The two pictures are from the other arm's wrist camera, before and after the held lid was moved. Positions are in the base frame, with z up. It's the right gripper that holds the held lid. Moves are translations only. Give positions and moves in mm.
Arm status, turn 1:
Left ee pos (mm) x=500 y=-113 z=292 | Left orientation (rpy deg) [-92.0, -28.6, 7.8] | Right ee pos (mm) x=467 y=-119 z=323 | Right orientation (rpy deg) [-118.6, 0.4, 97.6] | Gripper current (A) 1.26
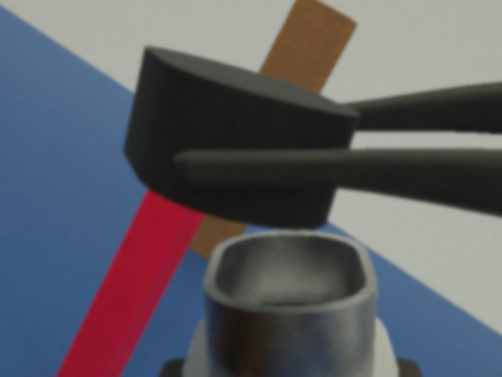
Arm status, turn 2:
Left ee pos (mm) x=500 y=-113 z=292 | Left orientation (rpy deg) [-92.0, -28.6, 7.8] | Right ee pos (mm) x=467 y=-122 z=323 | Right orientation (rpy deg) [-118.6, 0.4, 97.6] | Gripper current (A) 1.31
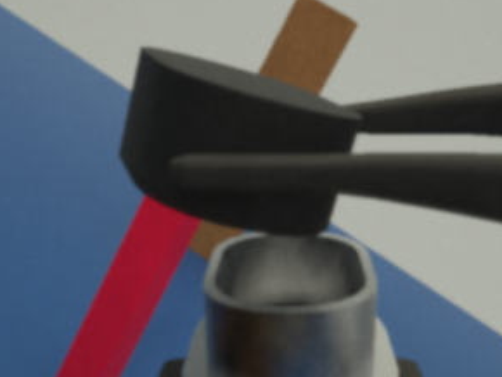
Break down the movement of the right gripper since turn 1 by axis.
x=0 y=-3 z=0
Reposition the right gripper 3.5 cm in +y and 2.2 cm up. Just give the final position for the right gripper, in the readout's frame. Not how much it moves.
x=467 y=-87 z=345
